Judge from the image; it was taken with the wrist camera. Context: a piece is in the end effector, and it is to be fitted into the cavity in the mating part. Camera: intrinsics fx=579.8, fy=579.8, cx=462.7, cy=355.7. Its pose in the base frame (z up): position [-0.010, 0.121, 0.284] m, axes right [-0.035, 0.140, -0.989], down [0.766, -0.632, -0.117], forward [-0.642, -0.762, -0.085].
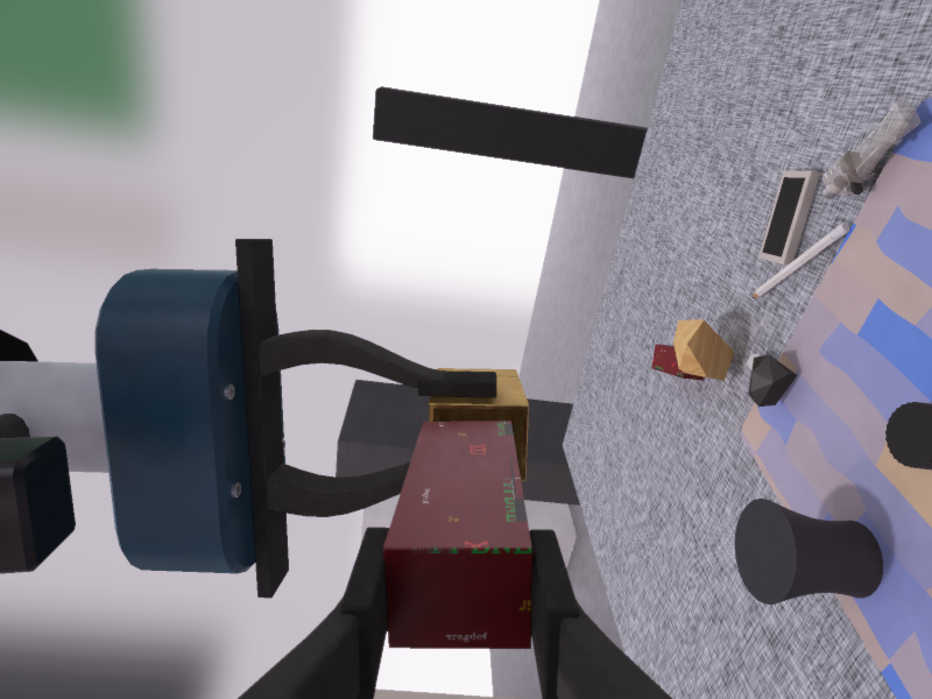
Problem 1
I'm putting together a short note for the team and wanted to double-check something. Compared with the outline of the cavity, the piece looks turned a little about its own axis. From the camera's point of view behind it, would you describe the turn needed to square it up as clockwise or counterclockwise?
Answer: Clockwise
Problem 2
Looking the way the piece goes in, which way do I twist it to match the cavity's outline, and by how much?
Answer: Clockwise, 2°
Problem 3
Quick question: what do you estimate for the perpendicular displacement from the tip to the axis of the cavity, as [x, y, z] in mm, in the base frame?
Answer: [-0.2, 0.7, -3.3]
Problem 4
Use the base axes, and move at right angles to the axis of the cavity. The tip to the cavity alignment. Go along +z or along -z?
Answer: -z
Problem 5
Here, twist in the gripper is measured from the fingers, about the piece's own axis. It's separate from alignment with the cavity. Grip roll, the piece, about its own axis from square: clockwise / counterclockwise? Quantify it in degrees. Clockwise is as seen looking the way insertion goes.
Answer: Counterclockwise, 2 degrees
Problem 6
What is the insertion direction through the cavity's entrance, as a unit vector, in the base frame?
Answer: [-0.78, -0.62, -0.07]
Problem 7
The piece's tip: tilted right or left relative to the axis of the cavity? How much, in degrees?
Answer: Right, 1 degree
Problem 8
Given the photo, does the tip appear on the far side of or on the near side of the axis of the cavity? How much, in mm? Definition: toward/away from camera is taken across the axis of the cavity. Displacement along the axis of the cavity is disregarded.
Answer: Far side, 0.2 mm
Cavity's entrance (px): [478, 443]
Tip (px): [467, 453]
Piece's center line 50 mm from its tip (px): [462, 530]
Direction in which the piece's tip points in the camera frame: [0.03, -0.20, 0.98]
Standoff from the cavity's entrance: 8.7 mm
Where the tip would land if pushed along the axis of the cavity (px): [467, 443]
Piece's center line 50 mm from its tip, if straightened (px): [466, 530]
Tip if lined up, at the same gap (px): [478, 452]
